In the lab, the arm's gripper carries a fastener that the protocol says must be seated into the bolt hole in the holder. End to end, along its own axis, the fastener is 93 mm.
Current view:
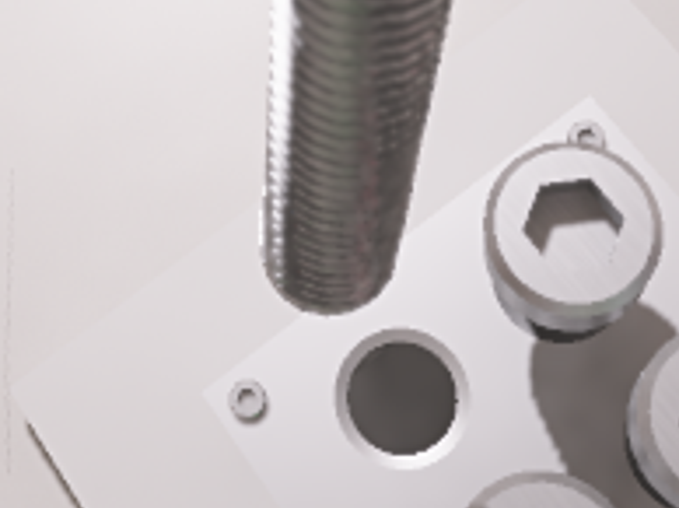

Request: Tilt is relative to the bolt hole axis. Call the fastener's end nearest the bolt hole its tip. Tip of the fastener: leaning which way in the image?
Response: Left
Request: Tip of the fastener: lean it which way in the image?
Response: Right
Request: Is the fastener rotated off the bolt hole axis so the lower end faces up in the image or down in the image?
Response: down
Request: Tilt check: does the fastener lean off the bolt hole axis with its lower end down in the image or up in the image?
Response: down
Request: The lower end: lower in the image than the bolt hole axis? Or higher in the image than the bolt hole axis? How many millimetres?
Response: higher, 7.2 mm
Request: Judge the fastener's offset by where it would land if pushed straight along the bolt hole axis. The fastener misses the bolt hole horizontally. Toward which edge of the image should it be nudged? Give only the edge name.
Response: right
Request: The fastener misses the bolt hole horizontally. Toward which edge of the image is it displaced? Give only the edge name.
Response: left
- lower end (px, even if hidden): (327, 253)
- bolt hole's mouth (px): (401, 397)
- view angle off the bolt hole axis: 7°
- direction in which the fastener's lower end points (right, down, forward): [0.00, 0.59, 0.81]
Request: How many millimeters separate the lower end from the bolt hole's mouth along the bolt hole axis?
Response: Hard to tell from nearly end-on: about 66 to 94 mm. A side view would help.
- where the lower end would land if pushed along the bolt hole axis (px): (365, 350)
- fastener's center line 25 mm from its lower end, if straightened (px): (308, 204)
